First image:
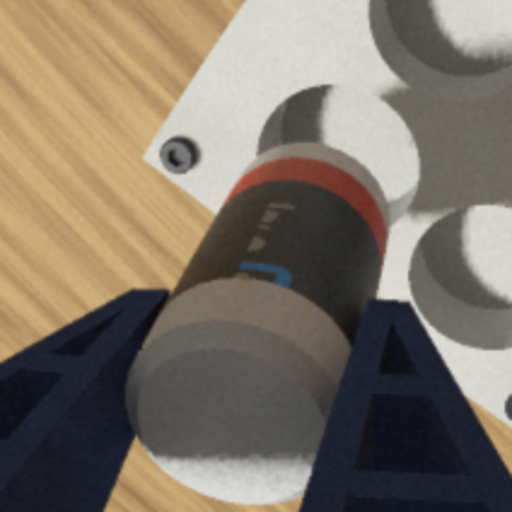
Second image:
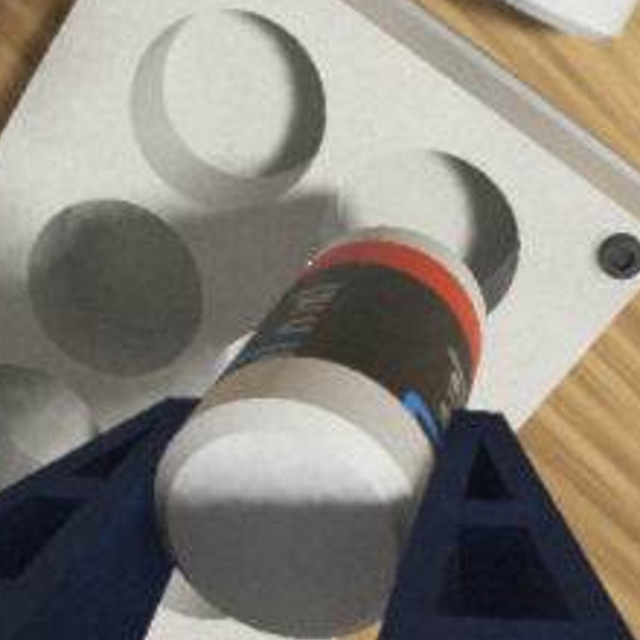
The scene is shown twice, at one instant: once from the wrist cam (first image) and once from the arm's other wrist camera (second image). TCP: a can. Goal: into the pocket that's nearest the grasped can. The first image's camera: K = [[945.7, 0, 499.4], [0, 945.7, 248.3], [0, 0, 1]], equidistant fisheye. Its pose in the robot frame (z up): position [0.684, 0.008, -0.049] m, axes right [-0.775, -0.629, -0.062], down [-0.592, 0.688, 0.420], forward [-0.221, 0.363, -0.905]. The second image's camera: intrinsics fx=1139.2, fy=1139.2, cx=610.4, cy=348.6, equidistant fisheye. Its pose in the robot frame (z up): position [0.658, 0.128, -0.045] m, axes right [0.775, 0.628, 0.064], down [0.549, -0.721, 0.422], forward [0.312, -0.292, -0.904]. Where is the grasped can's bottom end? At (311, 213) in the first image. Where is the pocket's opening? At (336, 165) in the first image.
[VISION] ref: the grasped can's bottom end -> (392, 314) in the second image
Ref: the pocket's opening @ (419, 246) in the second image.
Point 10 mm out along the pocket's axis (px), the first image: (323, 186)
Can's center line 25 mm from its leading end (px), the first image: (279, 297)
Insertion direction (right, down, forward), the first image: [0.06, -0.42, 0.91]
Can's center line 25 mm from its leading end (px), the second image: (348, 400)
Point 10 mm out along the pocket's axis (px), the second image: (412, 271)
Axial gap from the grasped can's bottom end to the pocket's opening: 23.1 mm
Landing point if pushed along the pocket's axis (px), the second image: (410, 251)
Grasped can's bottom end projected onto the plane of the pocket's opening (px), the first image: (343, 161)
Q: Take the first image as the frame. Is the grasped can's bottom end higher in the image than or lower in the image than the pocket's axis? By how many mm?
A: Higher, 0.7 mm
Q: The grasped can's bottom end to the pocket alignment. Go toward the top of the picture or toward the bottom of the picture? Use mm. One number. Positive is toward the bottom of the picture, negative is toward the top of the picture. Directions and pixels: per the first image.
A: +0.7
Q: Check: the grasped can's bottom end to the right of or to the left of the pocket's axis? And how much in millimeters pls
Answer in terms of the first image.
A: Right, 1.4 mm
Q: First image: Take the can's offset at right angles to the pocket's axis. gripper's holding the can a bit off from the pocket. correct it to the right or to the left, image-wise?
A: to the left
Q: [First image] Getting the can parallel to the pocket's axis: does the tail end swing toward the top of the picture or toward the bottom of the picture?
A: Up
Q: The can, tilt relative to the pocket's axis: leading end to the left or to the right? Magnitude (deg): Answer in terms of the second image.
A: Right, 5°
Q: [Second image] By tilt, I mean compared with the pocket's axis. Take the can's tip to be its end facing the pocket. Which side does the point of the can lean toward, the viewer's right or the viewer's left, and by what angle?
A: The viewer's right, 5°
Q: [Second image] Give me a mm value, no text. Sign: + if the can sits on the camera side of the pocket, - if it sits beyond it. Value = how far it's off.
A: -1.1
